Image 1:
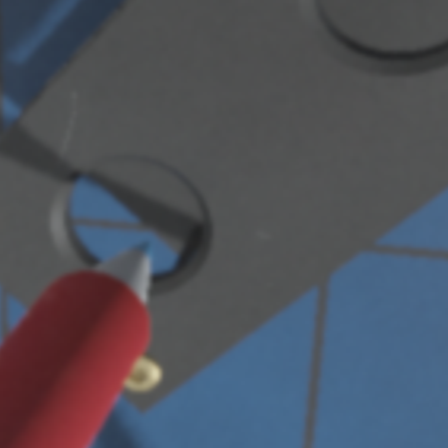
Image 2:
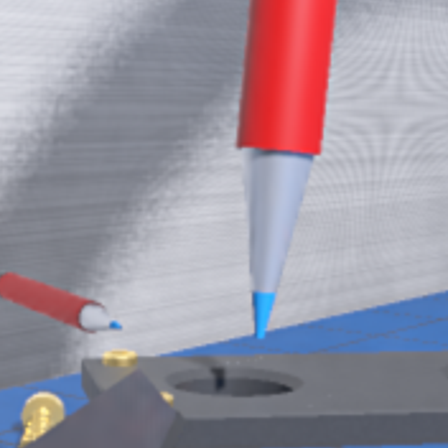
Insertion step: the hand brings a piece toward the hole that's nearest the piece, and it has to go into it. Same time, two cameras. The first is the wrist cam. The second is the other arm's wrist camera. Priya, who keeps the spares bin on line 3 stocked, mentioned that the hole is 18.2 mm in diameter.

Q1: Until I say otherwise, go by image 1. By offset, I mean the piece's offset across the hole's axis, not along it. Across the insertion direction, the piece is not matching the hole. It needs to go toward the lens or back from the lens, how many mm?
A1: Back from the lens, 2.5 mm.
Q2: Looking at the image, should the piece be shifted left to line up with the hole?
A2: Yes
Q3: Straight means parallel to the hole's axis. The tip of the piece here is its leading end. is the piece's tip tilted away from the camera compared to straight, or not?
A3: yes
